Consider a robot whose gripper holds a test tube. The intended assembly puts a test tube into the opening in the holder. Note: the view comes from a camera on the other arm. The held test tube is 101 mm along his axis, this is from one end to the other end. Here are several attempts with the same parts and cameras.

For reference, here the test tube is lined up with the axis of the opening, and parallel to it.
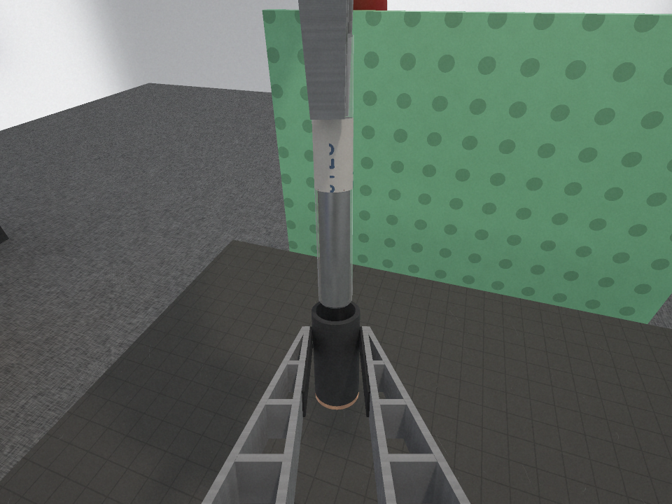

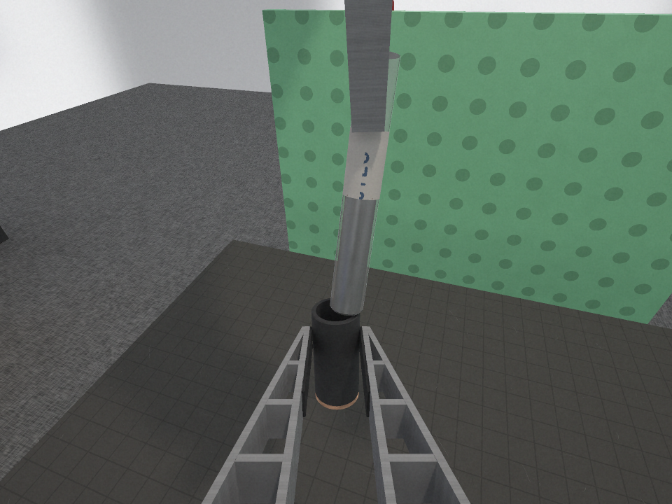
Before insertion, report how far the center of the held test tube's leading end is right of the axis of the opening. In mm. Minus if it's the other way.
4.8
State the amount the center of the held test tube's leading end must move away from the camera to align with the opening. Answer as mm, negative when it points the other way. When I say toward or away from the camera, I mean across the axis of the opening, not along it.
0.4

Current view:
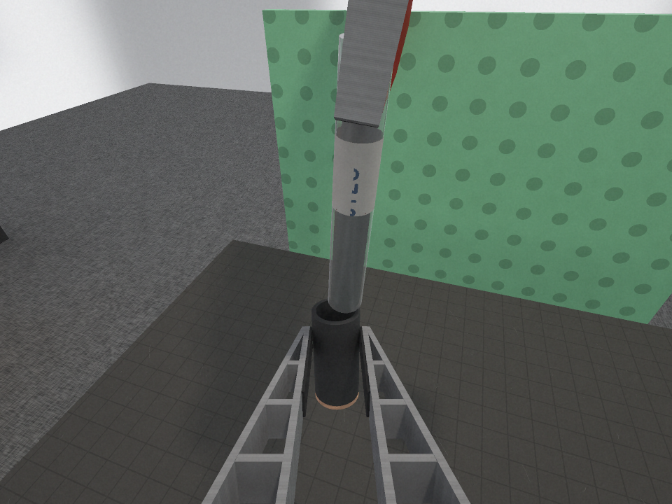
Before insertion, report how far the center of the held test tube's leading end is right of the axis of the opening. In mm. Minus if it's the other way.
4.1
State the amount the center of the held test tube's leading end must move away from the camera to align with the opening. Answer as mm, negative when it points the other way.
1.1

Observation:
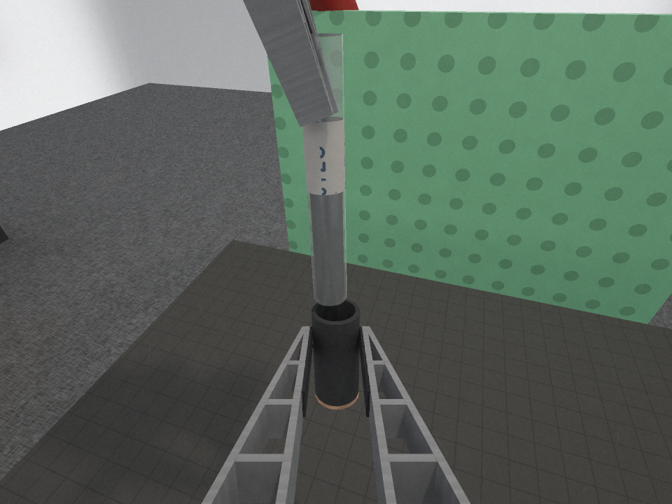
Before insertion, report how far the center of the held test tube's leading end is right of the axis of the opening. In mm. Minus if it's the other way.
-2.2
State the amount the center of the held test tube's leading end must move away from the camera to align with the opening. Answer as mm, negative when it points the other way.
-2.4

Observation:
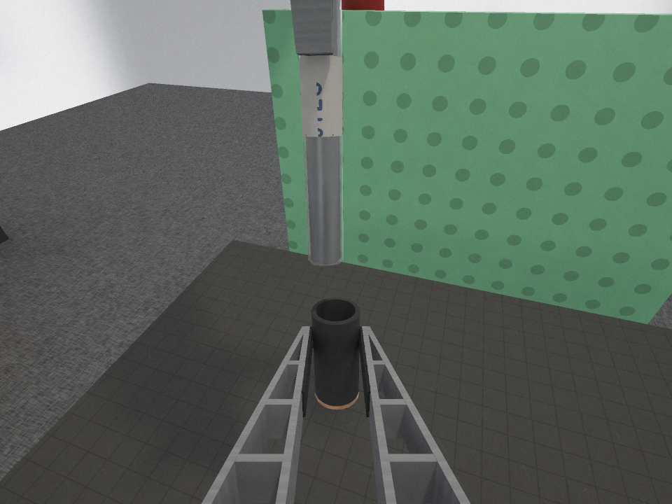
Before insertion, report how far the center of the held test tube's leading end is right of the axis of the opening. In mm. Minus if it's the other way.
-3.8
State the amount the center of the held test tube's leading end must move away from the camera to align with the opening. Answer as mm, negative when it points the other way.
-0.7

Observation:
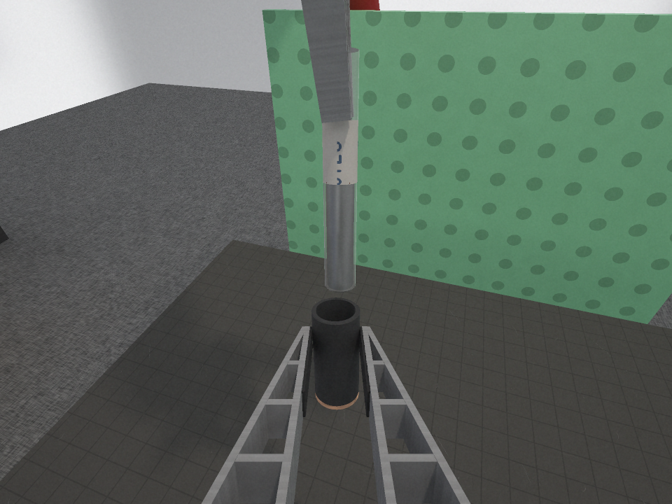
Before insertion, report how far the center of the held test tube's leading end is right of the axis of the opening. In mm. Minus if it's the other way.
2.2
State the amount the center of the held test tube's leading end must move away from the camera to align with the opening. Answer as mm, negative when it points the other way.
-15.9

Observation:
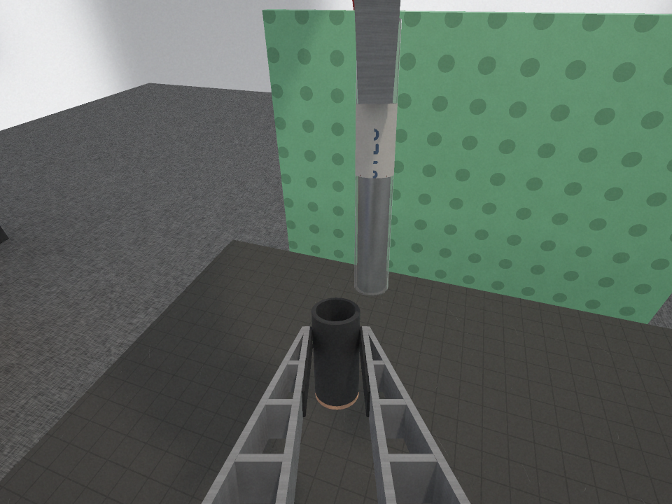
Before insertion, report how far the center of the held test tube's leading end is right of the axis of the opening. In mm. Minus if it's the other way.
15.7
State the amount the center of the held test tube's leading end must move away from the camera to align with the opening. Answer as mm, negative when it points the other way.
-3.2

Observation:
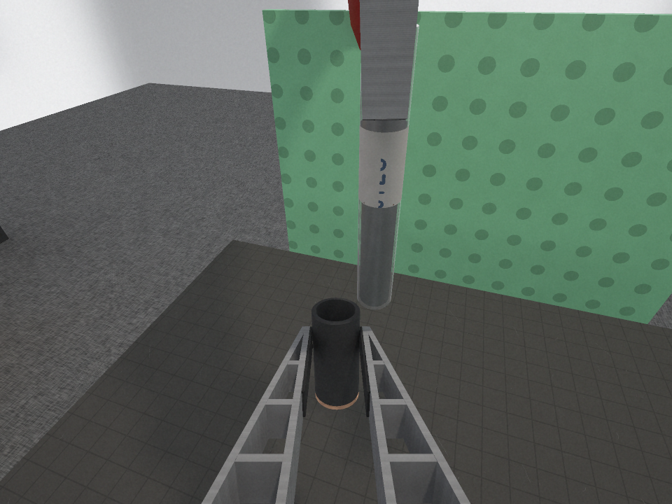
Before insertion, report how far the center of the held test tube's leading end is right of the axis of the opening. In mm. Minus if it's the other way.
16.8
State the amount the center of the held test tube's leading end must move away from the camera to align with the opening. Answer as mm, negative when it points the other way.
1.0
